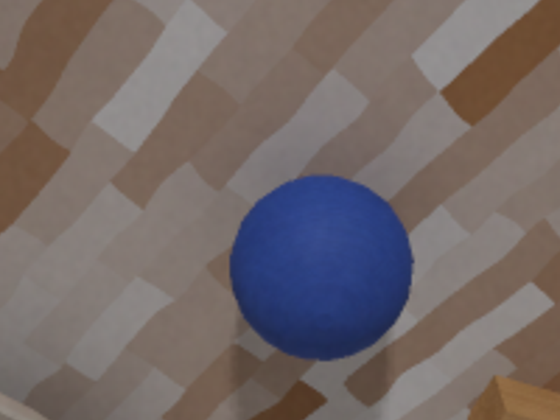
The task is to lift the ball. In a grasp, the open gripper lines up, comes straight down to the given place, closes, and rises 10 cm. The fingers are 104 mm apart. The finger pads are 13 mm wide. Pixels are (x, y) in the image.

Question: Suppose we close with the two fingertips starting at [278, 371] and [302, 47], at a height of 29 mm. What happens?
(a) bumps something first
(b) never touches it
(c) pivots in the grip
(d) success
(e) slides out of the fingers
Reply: d
